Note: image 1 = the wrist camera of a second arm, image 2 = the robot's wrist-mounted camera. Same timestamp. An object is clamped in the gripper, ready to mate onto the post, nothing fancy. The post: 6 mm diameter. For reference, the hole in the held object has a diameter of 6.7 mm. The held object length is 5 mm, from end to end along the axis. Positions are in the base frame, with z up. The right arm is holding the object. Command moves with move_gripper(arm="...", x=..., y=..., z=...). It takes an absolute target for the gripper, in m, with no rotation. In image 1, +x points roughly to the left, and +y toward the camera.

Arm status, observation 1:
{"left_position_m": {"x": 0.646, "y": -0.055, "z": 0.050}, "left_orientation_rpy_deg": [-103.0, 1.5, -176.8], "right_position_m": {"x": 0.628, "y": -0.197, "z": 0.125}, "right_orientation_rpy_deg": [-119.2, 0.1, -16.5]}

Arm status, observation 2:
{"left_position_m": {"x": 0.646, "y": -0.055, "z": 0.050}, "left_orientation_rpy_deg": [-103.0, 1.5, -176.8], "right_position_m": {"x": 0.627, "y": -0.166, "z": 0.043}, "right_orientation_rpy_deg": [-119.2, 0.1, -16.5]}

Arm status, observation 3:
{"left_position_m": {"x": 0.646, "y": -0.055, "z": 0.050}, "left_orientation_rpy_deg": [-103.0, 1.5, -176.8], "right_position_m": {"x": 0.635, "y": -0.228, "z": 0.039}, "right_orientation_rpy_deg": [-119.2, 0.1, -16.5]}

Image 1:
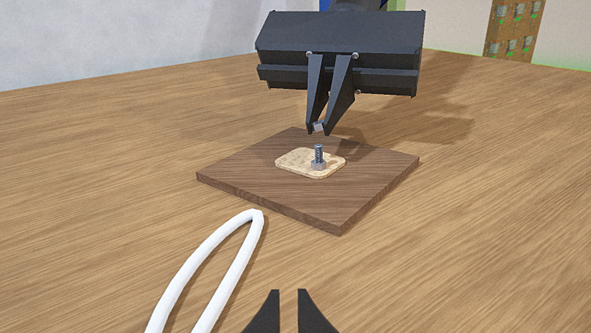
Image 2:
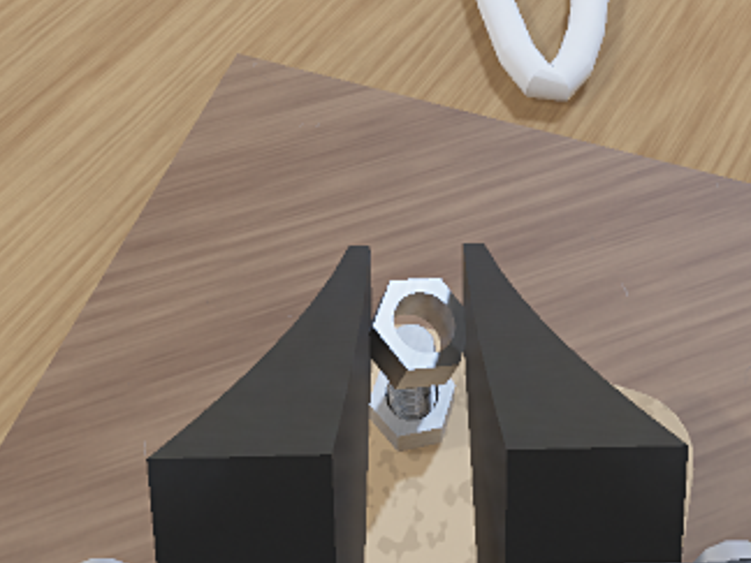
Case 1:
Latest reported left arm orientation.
[-103.0, 1.5, -176.8]
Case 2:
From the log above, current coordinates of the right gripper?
{"x": 0.635, "y": -0.228, "z": 0.039}
